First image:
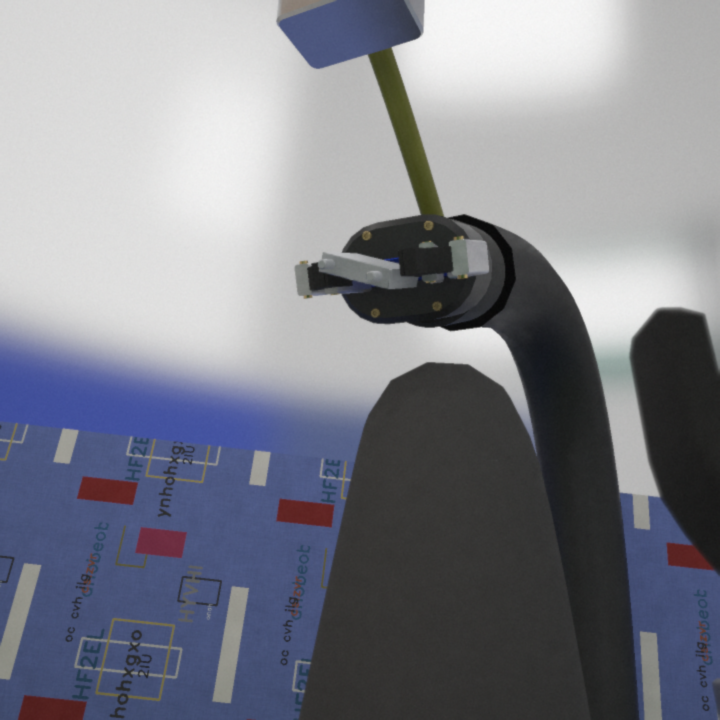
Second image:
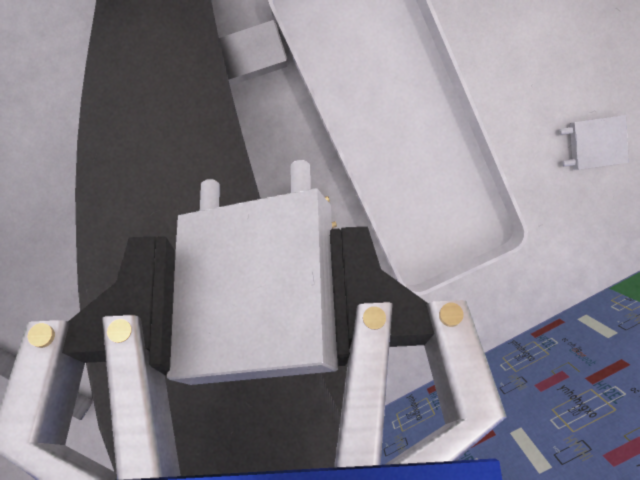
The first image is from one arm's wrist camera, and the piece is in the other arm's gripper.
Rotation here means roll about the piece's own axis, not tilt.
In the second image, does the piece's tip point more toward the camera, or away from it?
away
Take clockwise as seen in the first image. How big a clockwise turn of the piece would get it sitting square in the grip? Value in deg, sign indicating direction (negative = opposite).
-20.3
